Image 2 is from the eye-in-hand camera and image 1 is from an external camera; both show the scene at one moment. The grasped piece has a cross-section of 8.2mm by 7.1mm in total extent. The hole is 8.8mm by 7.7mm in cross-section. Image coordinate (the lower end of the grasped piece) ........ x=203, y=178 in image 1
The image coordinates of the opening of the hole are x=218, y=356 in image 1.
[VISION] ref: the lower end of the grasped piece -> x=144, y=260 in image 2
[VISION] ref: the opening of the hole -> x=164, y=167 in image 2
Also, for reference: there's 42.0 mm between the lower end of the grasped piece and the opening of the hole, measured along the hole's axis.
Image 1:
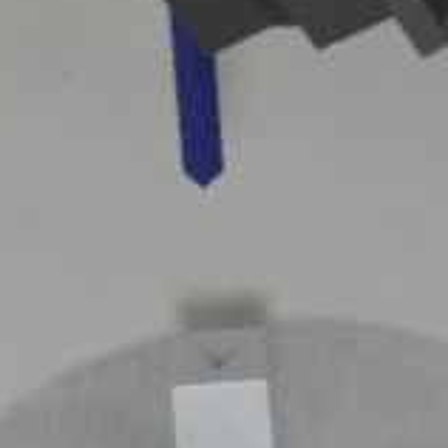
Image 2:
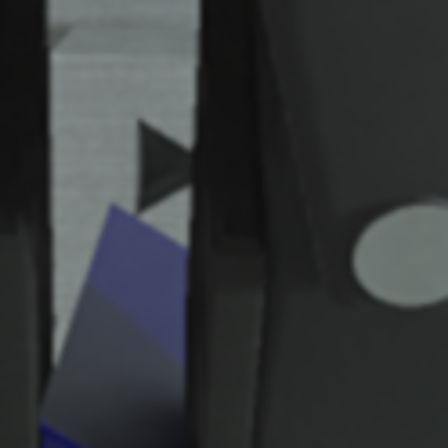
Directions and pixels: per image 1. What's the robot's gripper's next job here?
It's lined up and straight, so push it straight in.
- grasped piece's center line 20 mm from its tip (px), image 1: x=196, y=90
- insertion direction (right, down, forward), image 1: [0.01, 0.88, 0.48]
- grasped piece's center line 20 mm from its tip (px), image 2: x=130, y=324
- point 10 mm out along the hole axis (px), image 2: x=160, y=185
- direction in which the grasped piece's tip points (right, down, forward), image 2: [0.06, -0.40, 0.92]
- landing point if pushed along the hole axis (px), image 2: x=163, y=168
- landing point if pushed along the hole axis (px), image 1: x=218, y=356
